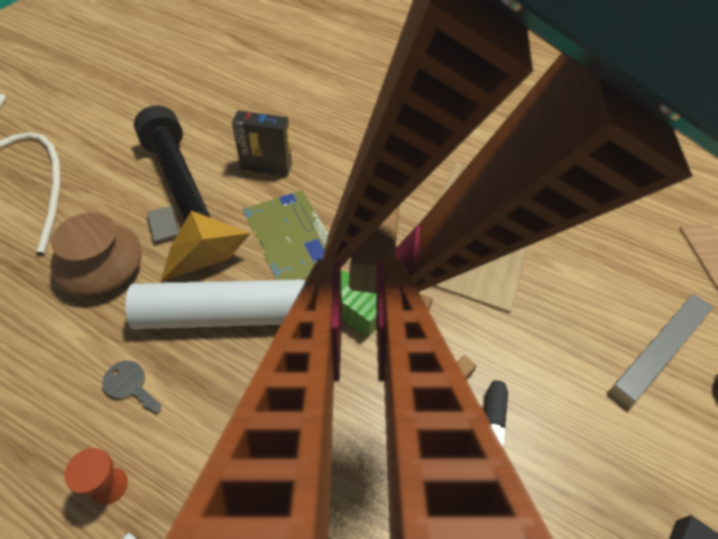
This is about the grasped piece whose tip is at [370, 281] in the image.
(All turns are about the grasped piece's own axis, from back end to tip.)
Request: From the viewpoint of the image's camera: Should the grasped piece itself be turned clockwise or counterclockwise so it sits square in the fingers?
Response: Clockwise
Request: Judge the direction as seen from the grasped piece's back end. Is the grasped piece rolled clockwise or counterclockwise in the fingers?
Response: Clockwise
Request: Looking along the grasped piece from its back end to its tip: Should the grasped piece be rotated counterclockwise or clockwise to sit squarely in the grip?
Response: Counterclockwise
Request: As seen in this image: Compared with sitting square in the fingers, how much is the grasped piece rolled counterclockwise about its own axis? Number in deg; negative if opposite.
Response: 26
